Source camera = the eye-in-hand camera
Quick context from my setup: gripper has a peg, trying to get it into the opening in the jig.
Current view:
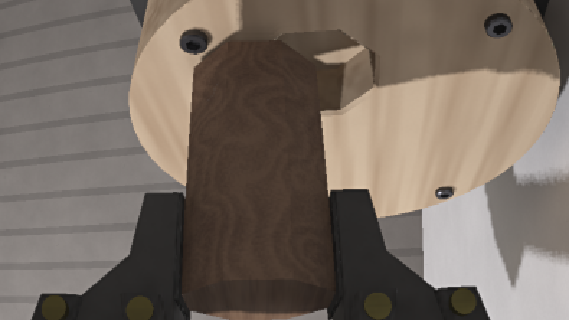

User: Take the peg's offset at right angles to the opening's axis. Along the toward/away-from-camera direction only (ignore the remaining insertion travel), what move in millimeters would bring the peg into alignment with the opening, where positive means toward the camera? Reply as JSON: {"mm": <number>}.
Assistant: {"mm": -1.3}

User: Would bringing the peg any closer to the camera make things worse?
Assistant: Yes

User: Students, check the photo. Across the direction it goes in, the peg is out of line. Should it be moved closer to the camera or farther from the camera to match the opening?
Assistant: Farther

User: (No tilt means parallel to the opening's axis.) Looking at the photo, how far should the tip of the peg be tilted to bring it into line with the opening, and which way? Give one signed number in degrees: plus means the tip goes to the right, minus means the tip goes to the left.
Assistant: 2°

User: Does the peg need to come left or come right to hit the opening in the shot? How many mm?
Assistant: Right, 13.7 mm

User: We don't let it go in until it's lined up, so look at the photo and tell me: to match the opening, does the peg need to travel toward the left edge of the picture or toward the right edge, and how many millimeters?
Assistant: Toward the right edge, 13.7 mm

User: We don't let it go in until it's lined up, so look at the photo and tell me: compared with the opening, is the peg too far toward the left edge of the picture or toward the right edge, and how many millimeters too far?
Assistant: Toward the left edge, 13.7 mm
